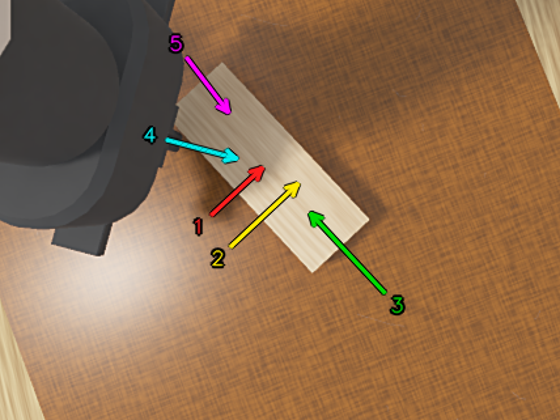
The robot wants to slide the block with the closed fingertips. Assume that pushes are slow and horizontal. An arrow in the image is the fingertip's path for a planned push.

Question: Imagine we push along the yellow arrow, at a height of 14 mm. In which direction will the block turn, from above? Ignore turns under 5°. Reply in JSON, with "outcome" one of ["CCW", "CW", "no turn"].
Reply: {"outcome": "CCW"}
